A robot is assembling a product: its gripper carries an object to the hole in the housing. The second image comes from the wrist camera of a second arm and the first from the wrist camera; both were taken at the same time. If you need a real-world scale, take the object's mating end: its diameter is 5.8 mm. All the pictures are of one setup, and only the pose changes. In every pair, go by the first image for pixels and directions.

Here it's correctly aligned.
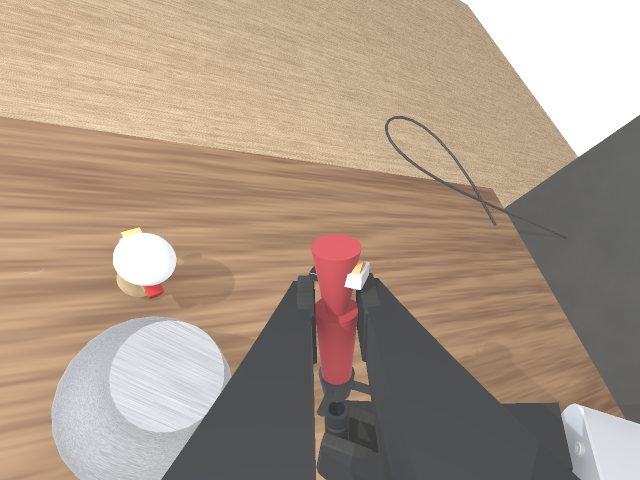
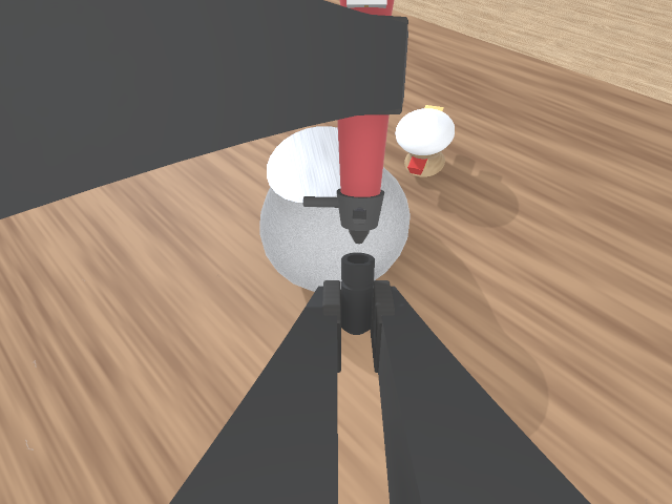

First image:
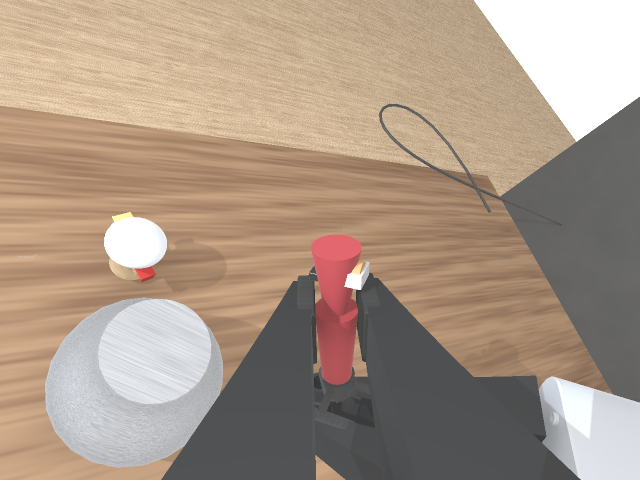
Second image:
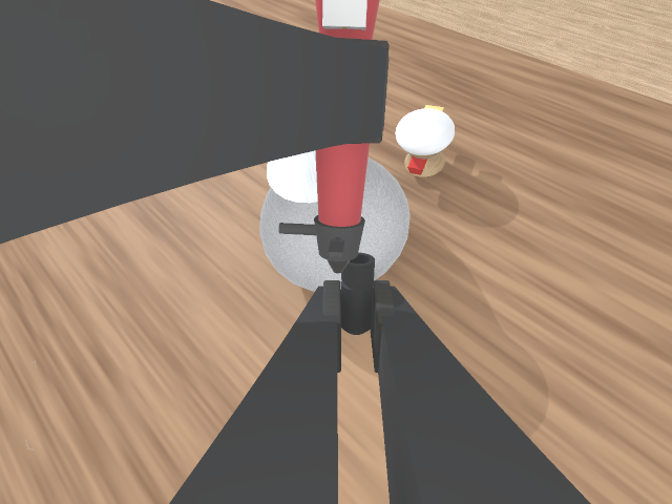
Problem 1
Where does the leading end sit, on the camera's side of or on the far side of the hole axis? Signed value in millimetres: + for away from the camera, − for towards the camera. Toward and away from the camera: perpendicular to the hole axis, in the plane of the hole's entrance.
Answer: -8.5
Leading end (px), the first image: (336, 399)
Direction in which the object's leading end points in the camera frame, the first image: [0.02, 0.87, 0.50]

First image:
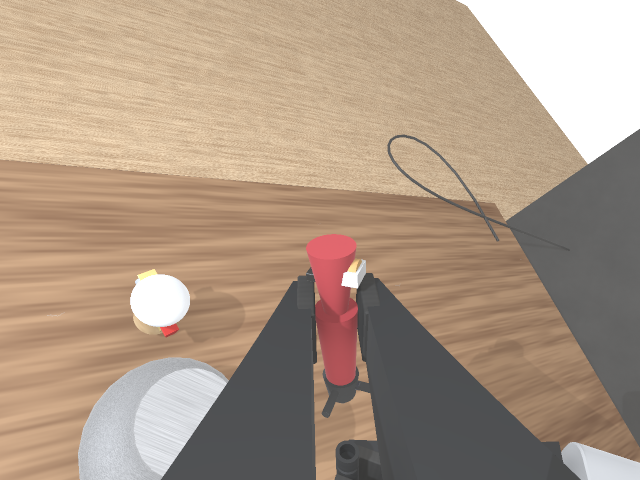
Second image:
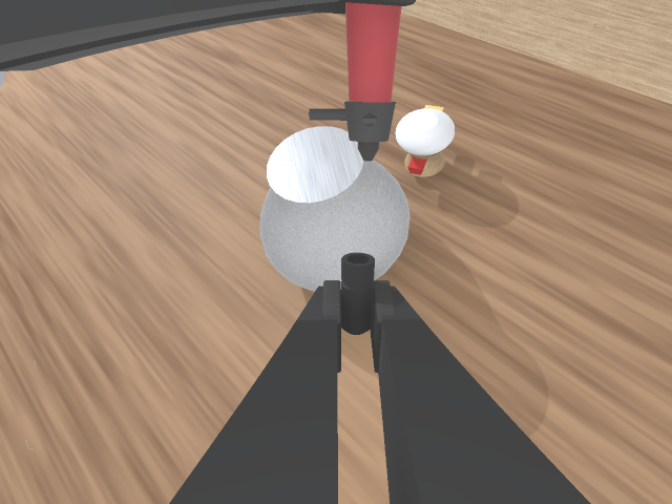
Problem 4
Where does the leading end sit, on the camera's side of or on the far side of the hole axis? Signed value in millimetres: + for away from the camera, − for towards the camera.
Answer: 2.3
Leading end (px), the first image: (342, 400)
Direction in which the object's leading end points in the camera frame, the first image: [0.08, 0.87, 0.48]

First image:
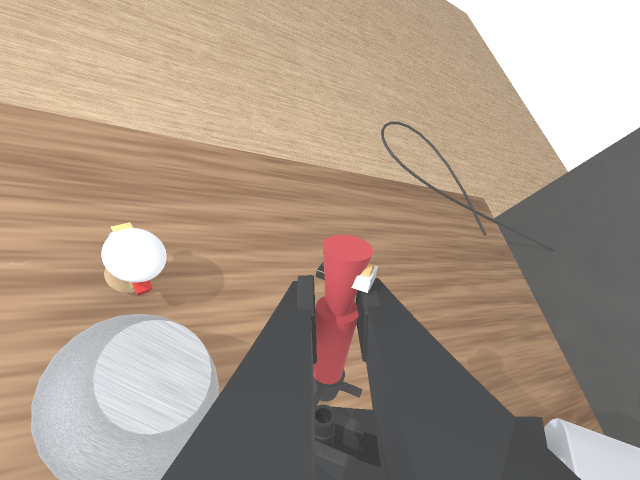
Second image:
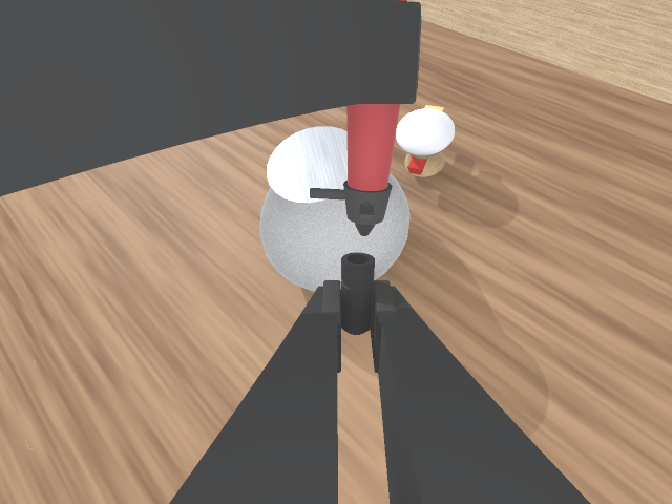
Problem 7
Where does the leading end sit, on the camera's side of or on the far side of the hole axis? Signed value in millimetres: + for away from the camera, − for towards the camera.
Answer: 1.8
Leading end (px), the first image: (322, 398)
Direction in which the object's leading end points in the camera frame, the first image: [-0.11, 0.86, 0.50]

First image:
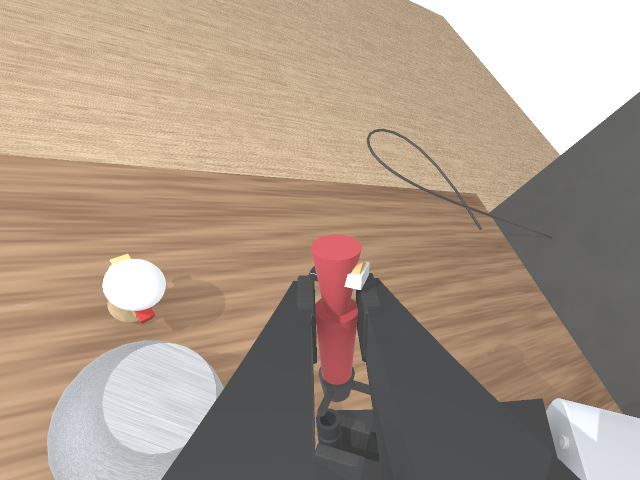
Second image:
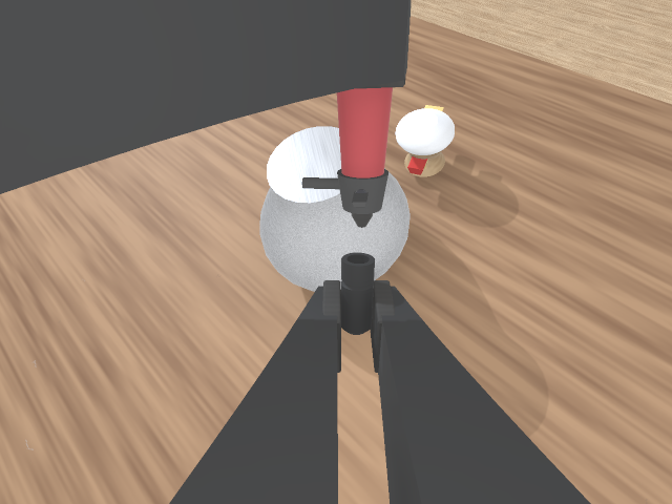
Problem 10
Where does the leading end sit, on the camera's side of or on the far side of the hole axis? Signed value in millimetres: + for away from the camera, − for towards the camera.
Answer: -0.9
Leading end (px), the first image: (336, 399)
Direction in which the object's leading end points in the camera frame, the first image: [0.02, 0.87, 0.50]
